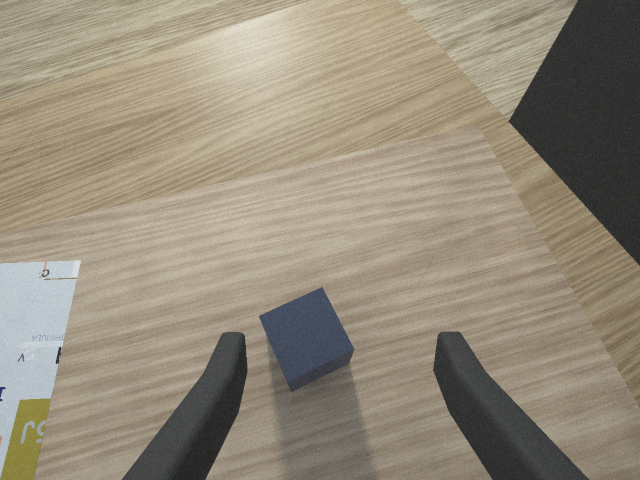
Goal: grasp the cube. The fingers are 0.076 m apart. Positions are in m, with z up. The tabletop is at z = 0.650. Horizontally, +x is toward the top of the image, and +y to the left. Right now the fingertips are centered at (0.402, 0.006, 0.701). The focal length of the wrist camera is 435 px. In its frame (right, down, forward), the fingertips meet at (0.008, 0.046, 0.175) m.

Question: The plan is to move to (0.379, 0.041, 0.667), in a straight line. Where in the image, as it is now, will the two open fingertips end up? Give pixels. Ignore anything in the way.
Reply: (176, 422) and (346, 422)

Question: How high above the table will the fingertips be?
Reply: 0.017 m

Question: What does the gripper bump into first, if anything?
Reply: Nothing

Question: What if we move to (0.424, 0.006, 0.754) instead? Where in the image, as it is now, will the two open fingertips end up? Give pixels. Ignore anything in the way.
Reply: (227, 250) and (467, 249)

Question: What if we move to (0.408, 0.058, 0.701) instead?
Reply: (121, 338) and (308, 337)

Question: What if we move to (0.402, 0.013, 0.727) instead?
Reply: (216, 338) and (434, 337)
